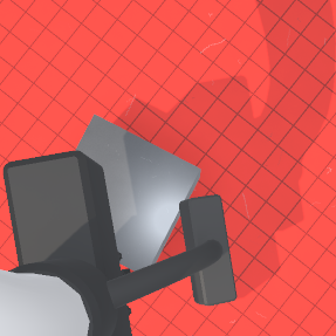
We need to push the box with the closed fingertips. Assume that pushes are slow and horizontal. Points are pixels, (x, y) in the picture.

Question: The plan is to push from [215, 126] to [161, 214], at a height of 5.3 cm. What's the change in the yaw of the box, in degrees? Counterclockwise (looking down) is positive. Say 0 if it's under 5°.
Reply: -34
